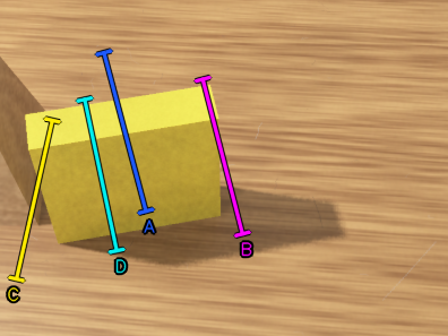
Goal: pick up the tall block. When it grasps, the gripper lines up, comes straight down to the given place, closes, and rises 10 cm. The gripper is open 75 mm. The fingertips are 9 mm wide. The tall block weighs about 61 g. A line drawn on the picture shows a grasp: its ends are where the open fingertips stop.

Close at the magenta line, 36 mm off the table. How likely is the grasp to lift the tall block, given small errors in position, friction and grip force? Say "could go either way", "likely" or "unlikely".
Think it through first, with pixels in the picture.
Open fingertips: (202, 79) and (242, 233)
Way in: clear.
The fingers overlap it by 27 mm from their tips.
Width at the pads: 15 mm
Once gripped, the pads press on it head-on.
Weight: about 61 g
Center of mass: (129, 168), 33 mm horizontally from the middle of where it's gripped
The pads can hold that.
Answer: likely
